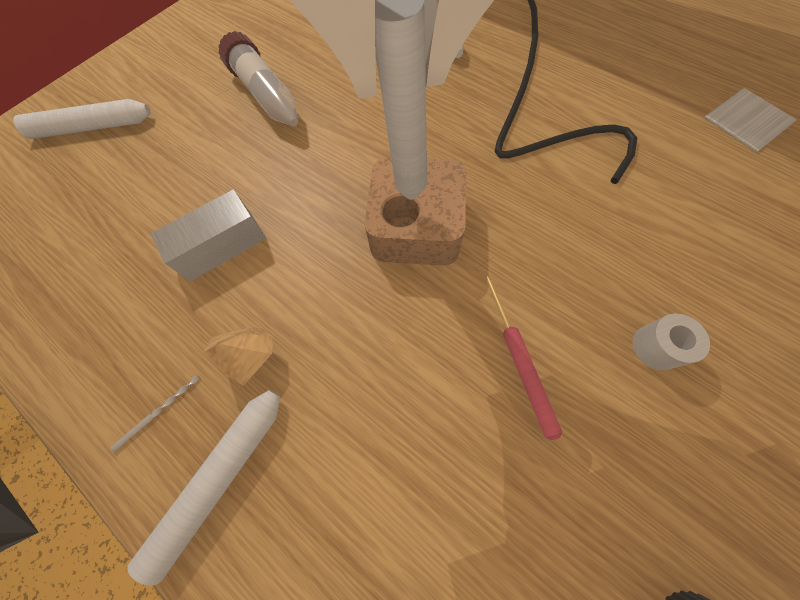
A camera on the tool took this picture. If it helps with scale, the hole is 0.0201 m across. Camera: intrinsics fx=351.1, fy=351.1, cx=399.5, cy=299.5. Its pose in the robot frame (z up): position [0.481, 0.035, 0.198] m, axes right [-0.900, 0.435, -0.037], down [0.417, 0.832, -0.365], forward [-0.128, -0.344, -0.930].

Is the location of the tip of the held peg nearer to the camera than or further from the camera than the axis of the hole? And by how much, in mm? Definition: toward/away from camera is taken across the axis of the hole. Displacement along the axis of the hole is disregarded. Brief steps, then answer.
Leading end at [412, 194], hole at [400, 210]
Gap along the axis ≈ 11.2 mm
Pushed straight in, it lands at [412, 207]
Its miss has a component of 1.9 px further from the camera
Scale that way ≈ 1.55 px/mm
Offset = 1.9 / 1.55 = 1.2 mm
Answer: 1.2 mm further

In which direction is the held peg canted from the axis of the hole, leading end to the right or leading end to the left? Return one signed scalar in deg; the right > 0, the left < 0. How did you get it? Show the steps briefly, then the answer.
Leading end at [412, 194]
50 mm back along its center line: [405, 112]
If it were straight, that would be at [411, 108]
The difference has a component of 6.4 px to the left
At about 2.66 px/mm, that's 6.4 / 2.66 = 2.4 mm
Its top leans asin(2.4 / 50) = 3° that way, so its leading end points to the right
Answer: 3

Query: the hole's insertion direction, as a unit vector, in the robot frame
[0.00, 0.00, -1.00]

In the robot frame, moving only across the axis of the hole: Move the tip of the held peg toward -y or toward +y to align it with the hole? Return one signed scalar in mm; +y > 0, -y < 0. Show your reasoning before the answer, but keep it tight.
Move to the right ≈ -6.2 mm, along [-0.91, 0.42, 0.00]
Move further from the camera ≈ -1.2 mm, along [-0.42, -0.91, 0.00]
y: -6.2 × 0.42 + -1.2 × -0.91 = -1.5 mm
Answer: -1.5

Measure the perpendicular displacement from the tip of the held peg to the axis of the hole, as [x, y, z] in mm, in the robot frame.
[6.1, -1.5, 0.0]

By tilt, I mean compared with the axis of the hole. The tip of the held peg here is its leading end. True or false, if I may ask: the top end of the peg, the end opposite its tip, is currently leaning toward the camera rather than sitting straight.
True

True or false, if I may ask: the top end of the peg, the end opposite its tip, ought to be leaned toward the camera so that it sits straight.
False
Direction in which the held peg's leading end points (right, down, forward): [0.08, 0.33, 0.94]
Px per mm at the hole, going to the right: 1.9
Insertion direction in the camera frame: [0.04, 0.37, 0.93]
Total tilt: 3°
